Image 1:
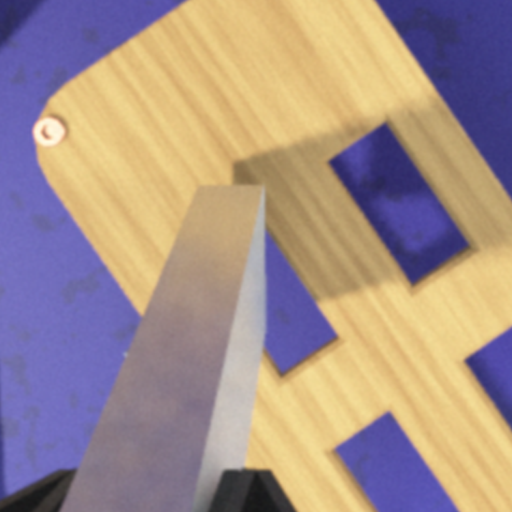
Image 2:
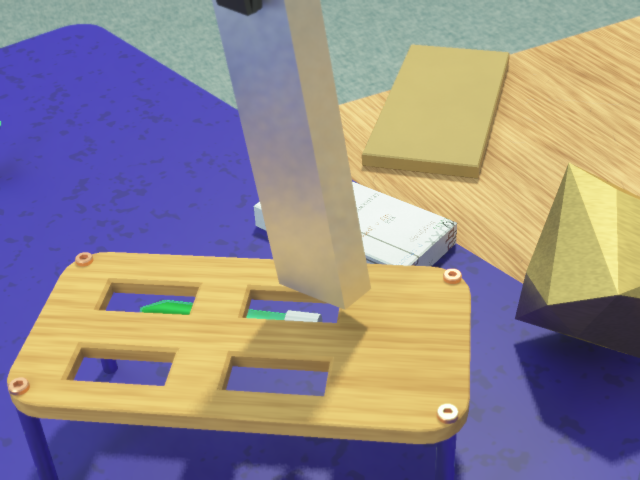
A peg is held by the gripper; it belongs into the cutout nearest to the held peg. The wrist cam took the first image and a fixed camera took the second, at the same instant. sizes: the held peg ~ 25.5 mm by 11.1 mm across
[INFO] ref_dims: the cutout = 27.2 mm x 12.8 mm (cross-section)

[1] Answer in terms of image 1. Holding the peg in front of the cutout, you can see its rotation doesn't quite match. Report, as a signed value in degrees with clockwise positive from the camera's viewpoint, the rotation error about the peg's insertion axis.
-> +34 degrees
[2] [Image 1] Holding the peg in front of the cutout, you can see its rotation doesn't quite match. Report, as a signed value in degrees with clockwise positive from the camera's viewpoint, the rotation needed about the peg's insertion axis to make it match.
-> -34 degrees
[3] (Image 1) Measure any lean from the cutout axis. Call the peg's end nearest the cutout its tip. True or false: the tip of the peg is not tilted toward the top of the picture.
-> False
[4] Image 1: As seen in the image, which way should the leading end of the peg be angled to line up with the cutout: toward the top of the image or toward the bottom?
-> bottom
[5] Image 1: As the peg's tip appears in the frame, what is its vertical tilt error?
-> Tip tilted up
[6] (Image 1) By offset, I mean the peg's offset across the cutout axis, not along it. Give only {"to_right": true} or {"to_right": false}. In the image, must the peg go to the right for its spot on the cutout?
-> {"to_right": true}
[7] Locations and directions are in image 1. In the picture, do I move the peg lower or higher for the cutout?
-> Move it lower in the picture.
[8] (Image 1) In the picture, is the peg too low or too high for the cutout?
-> It's too high in the picture.
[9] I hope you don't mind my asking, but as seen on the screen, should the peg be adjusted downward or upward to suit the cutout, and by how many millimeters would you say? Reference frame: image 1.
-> Downward, 8 mm
